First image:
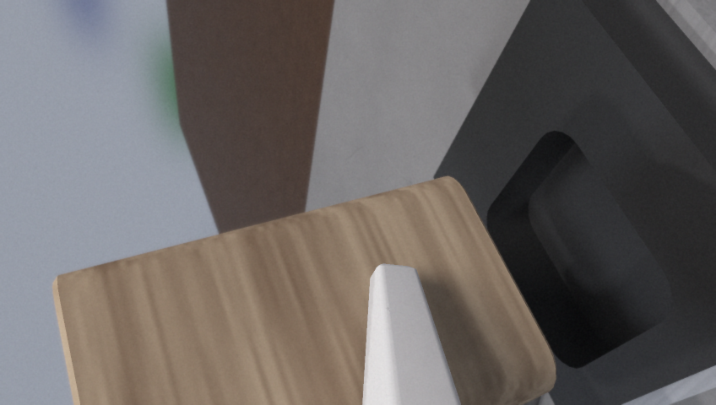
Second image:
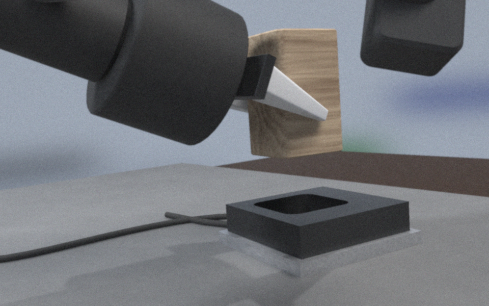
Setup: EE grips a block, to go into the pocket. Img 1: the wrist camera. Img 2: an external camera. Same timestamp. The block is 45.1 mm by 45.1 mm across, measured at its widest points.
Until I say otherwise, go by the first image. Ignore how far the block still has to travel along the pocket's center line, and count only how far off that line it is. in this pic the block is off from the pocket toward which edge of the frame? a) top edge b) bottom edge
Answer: b
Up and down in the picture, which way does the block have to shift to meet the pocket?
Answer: Up
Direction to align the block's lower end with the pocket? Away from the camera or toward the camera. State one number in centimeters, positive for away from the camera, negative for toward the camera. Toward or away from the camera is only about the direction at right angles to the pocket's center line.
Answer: 0.73
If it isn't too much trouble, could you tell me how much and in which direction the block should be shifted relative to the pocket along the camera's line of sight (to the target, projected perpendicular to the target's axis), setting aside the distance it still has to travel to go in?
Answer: 7.3 mm away from the camera
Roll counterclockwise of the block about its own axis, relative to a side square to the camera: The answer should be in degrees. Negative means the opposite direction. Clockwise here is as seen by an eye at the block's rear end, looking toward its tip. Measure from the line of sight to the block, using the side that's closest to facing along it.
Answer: 12.1
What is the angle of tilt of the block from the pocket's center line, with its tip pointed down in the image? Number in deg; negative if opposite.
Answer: 0.0
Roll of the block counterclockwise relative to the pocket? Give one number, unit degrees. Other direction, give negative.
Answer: -1.3
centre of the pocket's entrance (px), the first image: (562, 254)
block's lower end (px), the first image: (464, 306)
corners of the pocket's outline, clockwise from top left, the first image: (557, 115), (687, 307), (565, 376), (479, 220)
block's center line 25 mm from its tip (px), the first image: (357, 343)
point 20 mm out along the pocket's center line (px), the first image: (495, 277)
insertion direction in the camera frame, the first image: [0.90, -0.23, 0.36]
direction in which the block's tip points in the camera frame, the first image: [0.90, -0.23, 0.36]
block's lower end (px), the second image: (295, 152)
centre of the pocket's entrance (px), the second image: (300, 203)
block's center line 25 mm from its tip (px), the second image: (293, 113)
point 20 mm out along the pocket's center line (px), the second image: (298, 172)
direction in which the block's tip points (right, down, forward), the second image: [0.07, 0.99, 0.11]
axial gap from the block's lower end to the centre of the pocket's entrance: 3.41 cm
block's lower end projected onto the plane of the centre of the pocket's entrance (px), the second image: (299, 205)
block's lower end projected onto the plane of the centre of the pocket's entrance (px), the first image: (586, 263)
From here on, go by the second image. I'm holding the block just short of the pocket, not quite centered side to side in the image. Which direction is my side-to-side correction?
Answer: Rightward.
